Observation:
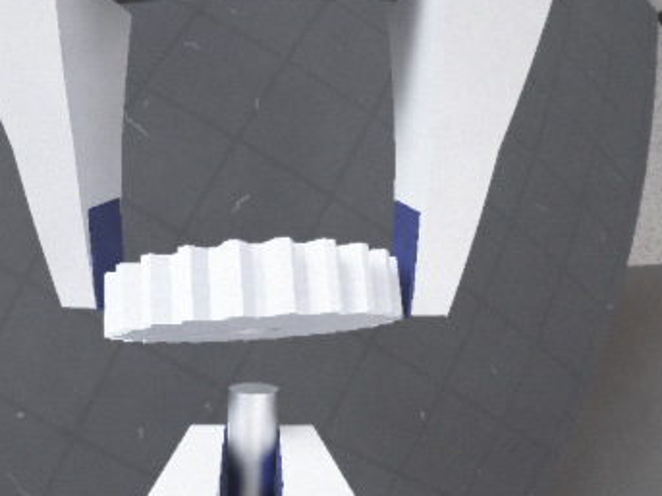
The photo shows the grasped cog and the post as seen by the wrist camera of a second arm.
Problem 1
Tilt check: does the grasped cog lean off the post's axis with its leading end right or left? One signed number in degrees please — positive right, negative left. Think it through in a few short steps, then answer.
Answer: Leading end at (254, 331)
10 mm back along its center line: (250, 277)
If it were straight, that would be at (255, 276)
The difference has a component of 4.5 px left
At about 5.45 px/mm, that's 4.5 / 5.45 = 0.8 mm
Its rear end leans asin(0.8 / 10) = 5° that way, so its leading end points right
So: +5
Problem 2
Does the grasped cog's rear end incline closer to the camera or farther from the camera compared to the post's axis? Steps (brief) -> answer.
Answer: If it were straight, the grasped cog would be seen about 84° from end-on
It's seen about 94° from end-on
Its rear end leans 94 - 84 = 10° farther from the camera, so its leading end points closer to the camera
So: Farther
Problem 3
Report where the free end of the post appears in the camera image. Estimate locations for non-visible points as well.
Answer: (253, 388)
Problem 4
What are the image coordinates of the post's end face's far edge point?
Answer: (253, 383)
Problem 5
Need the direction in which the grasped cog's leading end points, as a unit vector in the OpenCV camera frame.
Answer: [0.06, 0.99, -0.13]
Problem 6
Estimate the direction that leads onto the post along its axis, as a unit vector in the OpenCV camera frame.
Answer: [-0.02, 1.00, 0.07]
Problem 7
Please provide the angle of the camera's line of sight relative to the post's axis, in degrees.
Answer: 77°
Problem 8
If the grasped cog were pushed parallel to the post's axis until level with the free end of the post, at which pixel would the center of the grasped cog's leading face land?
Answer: (253, 388)
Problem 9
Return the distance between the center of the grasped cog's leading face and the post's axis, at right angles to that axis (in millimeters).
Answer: 0.1 mm
